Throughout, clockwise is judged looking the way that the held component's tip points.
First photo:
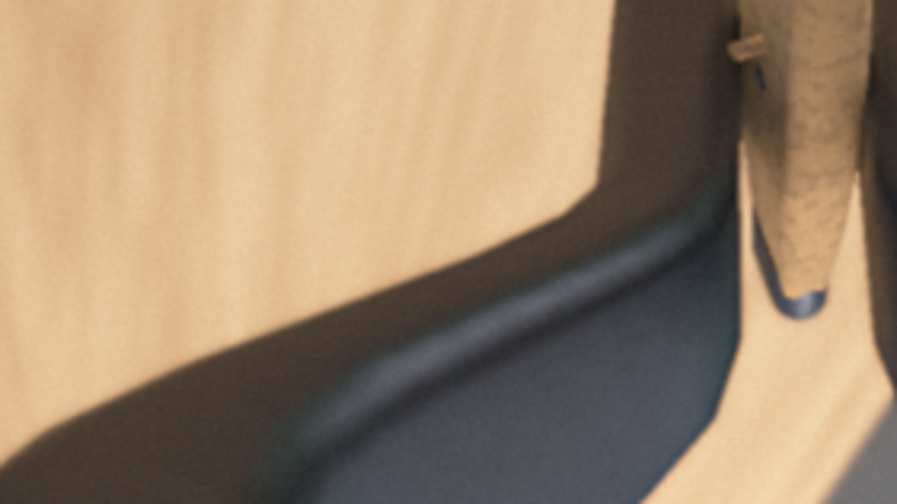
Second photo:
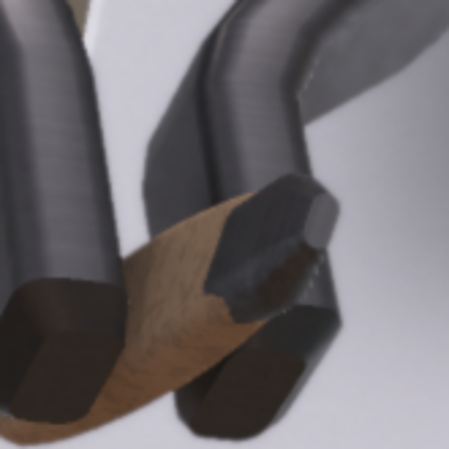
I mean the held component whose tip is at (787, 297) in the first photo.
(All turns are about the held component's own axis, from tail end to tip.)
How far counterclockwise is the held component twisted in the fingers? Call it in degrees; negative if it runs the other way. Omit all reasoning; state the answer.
18
